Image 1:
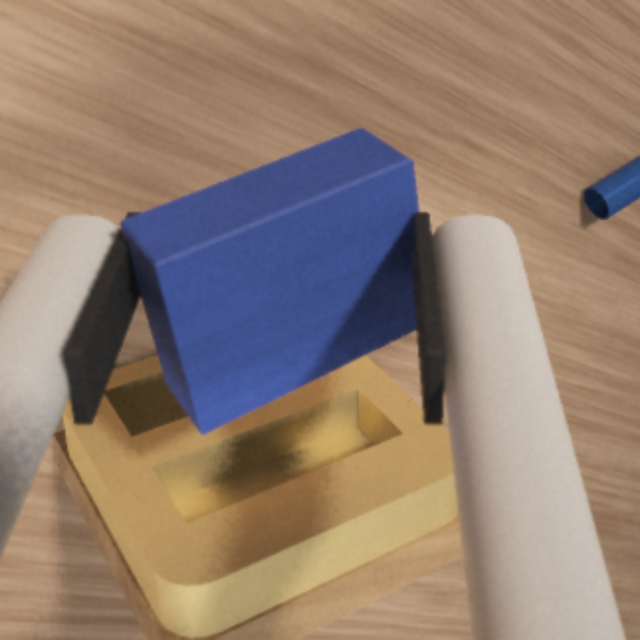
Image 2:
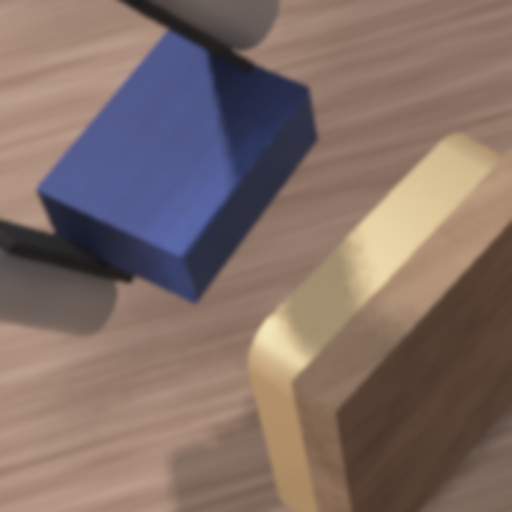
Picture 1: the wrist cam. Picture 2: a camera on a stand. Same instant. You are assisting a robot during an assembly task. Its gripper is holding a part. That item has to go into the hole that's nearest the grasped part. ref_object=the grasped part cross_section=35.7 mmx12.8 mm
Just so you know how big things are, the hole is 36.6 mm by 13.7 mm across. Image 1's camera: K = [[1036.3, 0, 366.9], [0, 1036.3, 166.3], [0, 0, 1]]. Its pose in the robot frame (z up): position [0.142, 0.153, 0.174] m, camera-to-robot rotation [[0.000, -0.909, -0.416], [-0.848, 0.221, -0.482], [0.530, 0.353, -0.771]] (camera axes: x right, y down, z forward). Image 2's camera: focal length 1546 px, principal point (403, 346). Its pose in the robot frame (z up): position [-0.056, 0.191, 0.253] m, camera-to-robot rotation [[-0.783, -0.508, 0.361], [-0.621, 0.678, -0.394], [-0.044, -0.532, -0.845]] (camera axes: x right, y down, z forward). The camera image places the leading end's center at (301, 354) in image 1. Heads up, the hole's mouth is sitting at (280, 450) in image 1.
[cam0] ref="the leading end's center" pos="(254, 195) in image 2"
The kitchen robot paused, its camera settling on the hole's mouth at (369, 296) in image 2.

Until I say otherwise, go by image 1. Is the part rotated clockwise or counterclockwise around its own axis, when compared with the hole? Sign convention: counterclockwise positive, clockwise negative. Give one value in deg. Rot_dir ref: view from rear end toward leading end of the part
-1
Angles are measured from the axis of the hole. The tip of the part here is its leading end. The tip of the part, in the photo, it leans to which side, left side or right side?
right
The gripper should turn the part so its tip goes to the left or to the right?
So the tip goes to the left.
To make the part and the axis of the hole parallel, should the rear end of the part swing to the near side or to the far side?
far side
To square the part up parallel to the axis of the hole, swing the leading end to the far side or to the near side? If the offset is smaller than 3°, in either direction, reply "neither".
near side
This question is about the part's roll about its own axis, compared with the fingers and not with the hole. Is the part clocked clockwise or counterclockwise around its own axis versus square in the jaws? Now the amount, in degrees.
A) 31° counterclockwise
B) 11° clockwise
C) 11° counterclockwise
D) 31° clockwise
A
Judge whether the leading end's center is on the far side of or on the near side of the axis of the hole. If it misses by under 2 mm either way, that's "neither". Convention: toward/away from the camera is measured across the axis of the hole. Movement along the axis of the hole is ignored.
near side
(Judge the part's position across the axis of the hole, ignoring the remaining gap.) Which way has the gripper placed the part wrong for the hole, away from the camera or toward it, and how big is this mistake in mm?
Toward the camera, 7 mm.
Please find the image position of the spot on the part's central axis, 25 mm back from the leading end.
(270, 201)
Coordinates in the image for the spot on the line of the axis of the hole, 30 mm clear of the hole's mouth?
(272, 281)
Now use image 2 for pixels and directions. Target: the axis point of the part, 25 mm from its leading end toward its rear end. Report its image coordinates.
(121, 136)
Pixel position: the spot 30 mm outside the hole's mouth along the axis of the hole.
(222, 202)
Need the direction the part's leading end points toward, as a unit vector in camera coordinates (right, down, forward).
[0.87, 0.40, -0.30]
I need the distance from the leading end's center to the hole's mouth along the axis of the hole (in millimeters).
22 mm
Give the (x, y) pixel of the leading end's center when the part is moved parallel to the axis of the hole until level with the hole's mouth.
(367, 266)
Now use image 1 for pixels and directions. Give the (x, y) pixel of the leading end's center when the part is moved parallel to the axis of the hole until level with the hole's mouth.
(305, 478)
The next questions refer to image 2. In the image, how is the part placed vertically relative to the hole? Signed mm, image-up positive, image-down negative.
+4 mm
